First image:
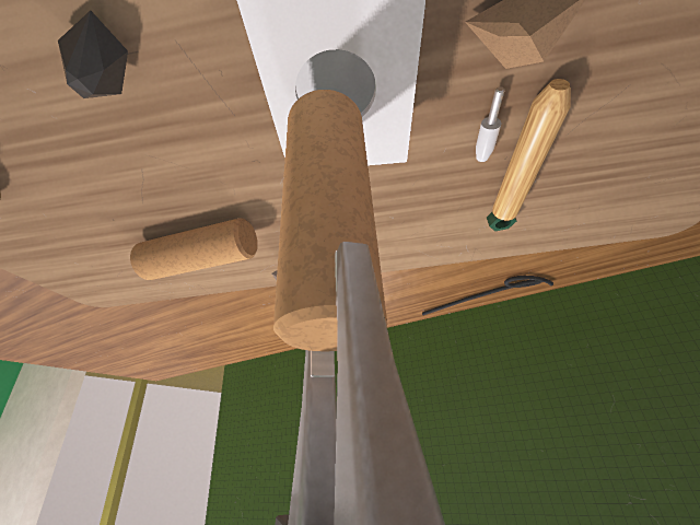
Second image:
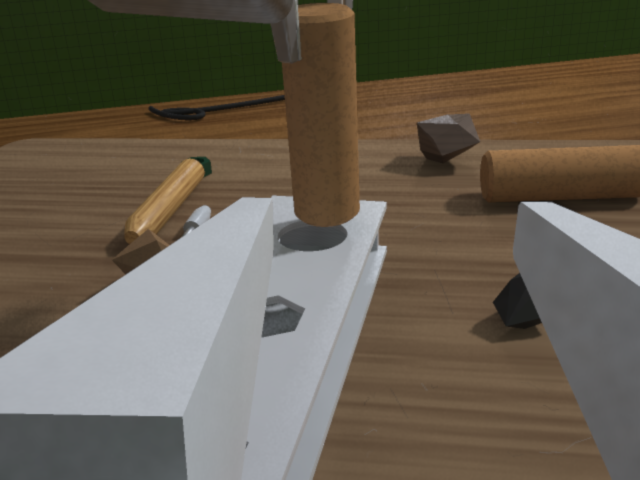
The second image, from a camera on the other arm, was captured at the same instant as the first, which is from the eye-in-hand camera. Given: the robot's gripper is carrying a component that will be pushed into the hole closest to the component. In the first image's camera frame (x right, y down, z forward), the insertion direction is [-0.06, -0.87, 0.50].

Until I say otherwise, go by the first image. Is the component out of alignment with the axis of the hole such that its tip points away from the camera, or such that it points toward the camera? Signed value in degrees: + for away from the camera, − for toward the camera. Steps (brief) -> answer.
If it were straight, the component would be seen about 37° from end-on
It's seen about 35° from end-on
Its tail end leans 37 - 35 = 2° toward the camera, so its tip points away from the camera
Answer: 2
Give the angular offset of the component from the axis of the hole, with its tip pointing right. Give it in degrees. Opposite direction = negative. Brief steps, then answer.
Tip at (325, 122)
50 mm back along its center line: (328, 228)
If it were straight, that would be at (329, 232)
The difference has a component of 0.7 px left
At about 3.39 px/mm, that's 0.7 / 3.39 = 0.2 mm
Its tail end leans asin(0.2 / 50) = 0° that way
Answer: 0
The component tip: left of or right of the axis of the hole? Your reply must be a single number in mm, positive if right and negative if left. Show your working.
Tip at (325, 122), hole at (336, 92)
Gap along the axis ≈ 6.8 mm
Pushed straight in, it lands at (324, 110)
Its miss has a component of 12.0 px left
Scale that way ≈ 2.67 px/mm
Offset = 12.0 / 2.67 = 4.5 mm
Answer: -4.5
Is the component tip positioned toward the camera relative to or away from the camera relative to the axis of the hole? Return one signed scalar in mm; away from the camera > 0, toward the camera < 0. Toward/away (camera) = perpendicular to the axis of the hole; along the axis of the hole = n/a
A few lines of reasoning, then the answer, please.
The first image: tip at (325, 122), hole at (336, 92)
The second image: tip at (327, 213), hole at (312, 234)
Let g be the gap along the axis, d the offset away from the first image's camera, and s the offset to the right in the first image
s ≈ -4.5 mm
In the first image it looks 9.8 mm out along the axis: 0.54 g + 0.84 d + 0.03 s = 9.8
In the second image it looks 8.5 mm out along the axis: 0.89 g + 0.42 d + 0.15 s = 8.5
Solving: g = 6.8 mm, d = 7.5 mm
Answer: 7.5
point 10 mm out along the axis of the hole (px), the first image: (337, 109)
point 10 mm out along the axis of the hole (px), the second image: (311, 213)
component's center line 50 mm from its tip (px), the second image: (320, 97)
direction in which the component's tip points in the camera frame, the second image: [0.05, 0.87, 0.49]
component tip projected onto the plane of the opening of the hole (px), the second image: (327, 227)
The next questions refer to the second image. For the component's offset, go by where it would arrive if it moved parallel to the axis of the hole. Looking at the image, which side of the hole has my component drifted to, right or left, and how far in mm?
Right, 6.7 mm
